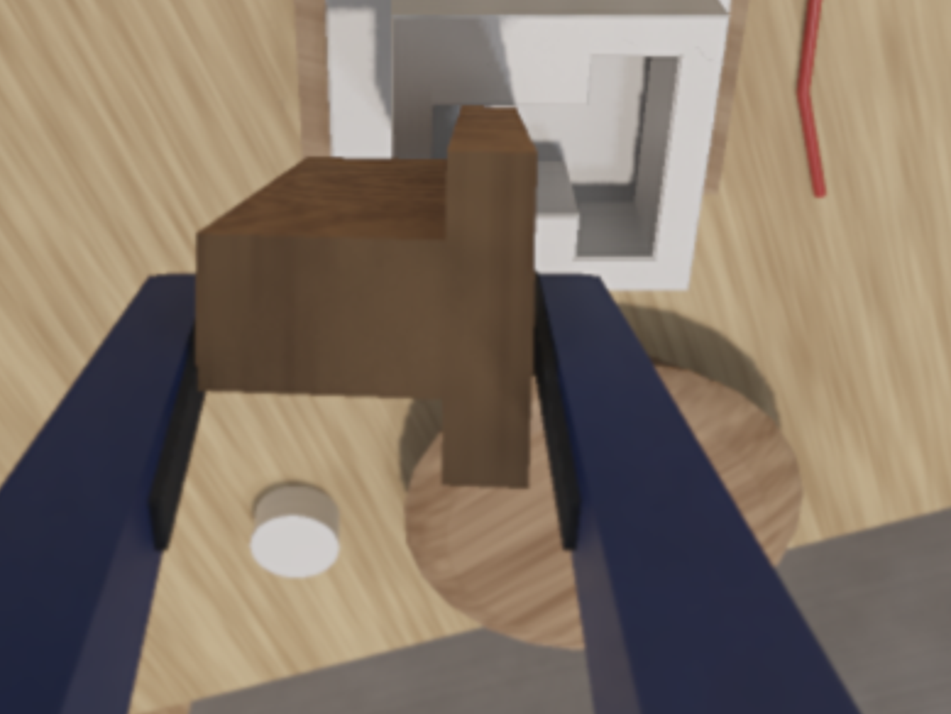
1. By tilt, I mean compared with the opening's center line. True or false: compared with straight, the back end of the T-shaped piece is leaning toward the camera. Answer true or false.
true
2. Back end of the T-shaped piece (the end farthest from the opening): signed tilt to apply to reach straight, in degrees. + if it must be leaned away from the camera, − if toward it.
24°
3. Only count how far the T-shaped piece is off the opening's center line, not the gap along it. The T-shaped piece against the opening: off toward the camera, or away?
away
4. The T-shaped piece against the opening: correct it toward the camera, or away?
toward the camera
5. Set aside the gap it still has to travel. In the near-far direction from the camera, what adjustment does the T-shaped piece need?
Move it nearer the camera.
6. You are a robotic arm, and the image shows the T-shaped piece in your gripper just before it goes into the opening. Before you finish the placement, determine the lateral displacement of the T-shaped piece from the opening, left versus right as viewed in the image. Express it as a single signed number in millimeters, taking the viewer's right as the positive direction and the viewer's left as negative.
-21.5 mm
